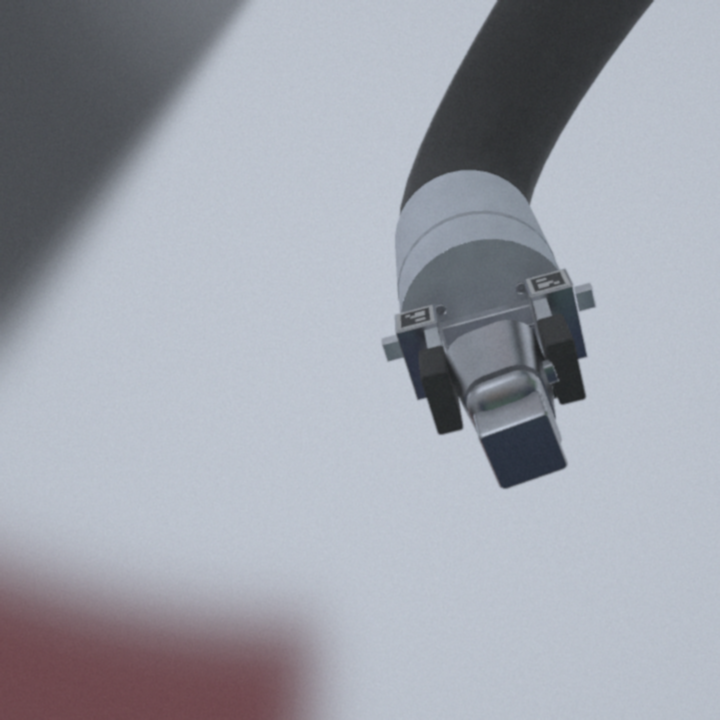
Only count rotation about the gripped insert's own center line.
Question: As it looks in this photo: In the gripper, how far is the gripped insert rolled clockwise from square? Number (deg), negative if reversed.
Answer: -6
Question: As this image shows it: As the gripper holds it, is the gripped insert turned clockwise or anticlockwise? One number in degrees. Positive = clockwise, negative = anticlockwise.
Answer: -6
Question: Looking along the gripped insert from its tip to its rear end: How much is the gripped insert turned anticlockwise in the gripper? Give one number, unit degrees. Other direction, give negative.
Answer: +6
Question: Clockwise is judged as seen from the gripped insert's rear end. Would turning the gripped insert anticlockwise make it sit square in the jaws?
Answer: Yes
